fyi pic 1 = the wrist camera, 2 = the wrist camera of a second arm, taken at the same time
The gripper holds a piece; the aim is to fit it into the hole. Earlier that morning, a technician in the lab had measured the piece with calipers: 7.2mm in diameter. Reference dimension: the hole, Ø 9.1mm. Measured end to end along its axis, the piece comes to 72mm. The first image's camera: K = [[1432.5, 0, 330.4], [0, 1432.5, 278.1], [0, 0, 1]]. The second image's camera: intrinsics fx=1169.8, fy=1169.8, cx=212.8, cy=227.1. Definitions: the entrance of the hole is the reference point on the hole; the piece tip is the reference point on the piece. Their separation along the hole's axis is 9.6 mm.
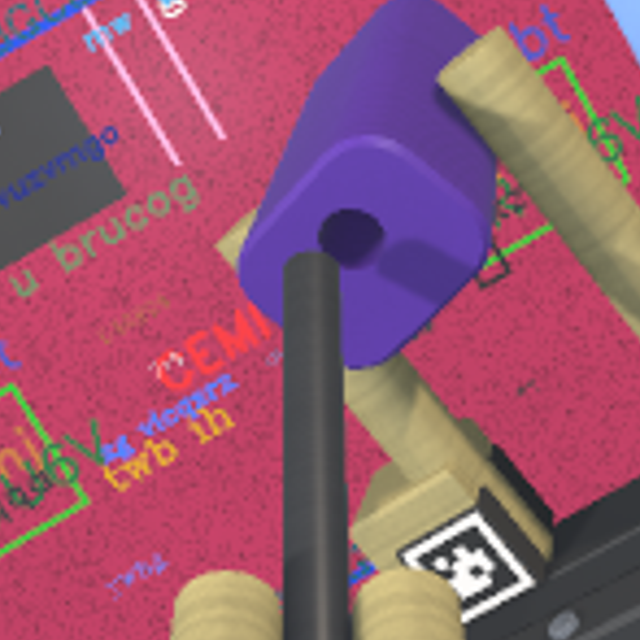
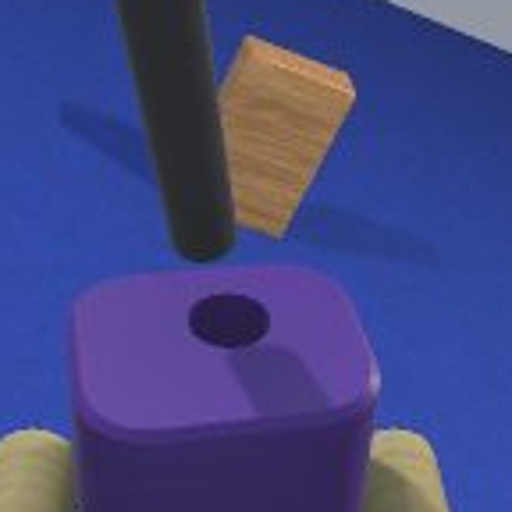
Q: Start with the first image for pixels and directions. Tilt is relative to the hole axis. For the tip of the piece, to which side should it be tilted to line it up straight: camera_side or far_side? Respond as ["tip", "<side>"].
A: ["tip", "far_side"]
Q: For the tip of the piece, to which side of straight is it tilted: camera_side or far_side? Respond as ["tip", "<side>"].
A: ["tip", "camera_side"]
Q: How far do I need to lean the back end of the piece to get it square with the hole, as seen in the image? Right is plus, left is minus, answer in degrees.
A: -13.5°
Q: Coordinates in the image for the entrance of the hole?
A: (351, 239)
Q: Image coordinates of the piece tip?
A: (311, 270)
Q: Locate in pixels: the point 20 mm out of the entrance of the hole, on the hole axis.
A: (331, 311)
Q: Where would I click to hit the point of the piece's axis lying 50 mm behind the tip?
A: (317, 626)
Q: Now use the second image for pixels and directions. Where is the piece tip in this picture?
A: (203, 233)
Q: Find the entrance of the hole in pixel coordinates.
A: (229, 319)
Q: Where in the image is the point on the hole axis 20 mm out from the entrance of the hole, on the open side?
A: (235, 164)
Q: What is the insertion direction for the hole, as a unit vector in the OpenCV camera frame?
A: [-0.02, 0.81, 0.59]
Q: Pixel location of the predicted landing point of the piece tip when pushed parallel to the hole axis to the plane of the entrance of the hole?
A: (202, 303)
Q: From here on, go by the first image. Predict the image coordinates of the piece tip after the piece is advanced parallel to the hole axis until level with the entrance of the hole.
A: (322, 237)
